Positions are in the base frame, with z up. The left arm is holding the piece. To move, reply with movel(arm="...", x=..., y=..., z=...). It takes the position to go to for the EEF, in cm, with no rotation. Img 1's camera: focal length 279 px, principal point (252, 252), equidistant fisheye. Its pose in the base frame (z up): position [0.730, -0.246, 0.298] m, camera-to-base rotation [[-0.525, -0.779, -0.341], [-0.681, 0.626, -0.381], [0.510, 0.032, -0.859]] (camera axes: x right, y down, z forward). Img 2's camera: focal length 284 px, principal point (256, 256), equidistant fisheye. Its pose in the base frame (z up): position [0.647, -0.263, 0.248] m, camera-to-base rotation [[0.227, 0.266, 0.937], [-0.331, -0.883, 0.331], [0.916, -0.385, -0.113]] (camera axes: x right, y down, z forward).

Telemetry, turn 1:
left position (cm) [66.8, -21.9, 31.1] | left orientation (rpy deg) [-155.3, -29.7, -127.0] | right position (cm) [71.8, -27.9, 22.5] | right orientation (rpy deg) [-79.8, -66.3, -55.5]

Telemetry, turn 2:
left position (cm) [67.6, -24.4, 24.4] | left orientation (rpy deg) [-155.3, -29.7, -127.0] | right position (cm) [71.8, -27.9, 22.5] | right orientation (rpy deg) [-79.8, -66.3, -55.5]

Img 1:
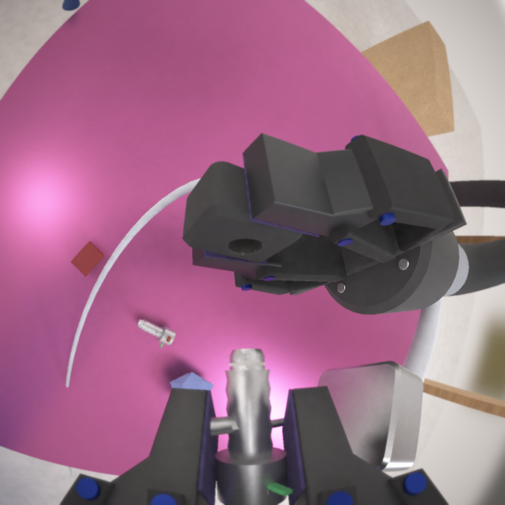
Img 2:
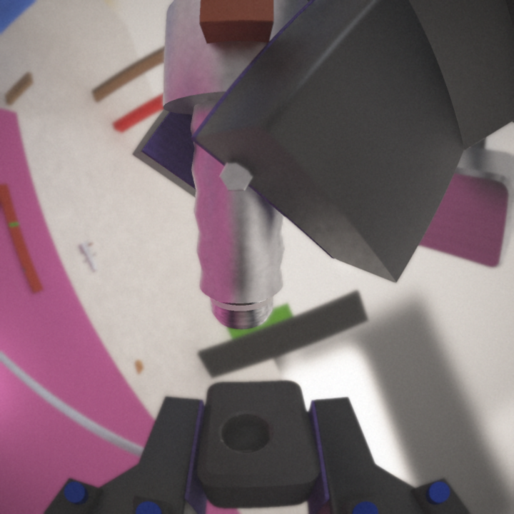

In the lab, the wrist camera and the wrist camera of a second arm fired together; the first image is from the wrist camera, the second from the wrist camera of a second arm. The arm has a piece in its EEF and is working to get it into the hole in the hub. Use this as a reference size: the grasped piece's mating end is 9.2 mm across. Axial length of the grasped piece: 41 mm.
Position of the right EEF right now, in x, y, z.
[71.8, -27.9, 22.5]

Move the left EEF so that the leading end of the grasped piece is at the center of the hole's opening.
movel(arm="left", x=69.3, y=-26.5, z=23.2)

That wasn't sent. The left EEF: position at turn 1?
[66.8, -21.9, 31.1]

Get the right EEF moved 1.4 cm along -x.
movel(arm="right", x=70.4, y=-27.9, z=22.5)
